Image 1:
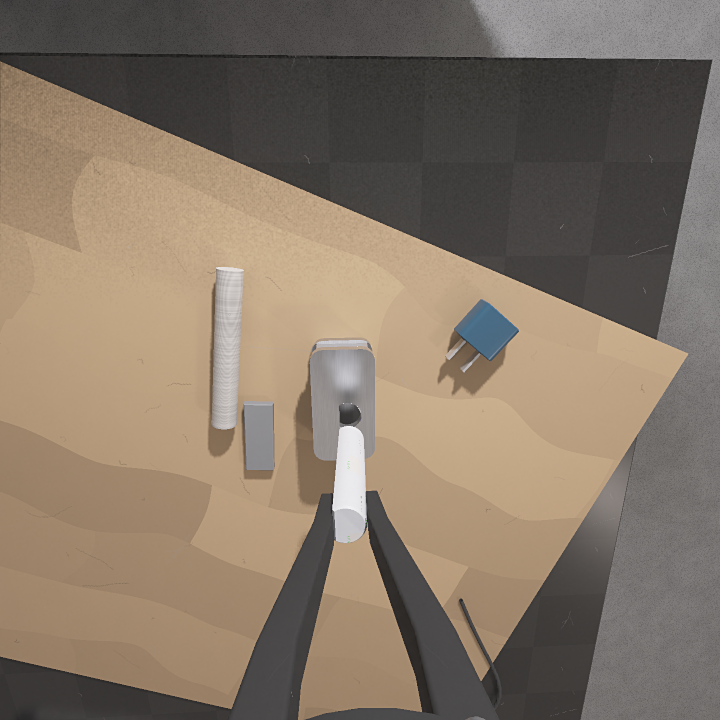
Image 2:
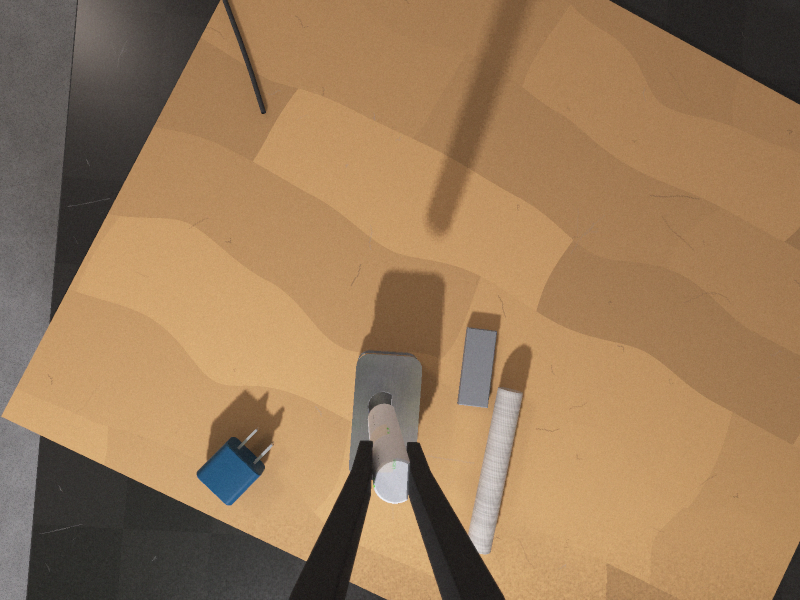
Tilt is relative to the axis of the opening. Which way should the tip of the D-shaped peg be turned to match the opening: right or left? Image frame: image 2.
Right

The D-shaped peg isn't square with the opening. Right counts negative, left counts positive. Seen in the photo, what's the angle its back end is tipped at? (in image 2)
-2°

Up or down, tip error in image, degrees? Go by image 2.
Up 3°

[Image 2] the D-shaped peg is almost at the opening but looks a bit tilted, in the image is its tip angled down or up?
its tip is angled up.

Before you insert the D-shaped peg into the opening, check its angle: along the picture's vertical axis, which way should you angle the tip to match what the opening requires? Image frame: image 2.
Down
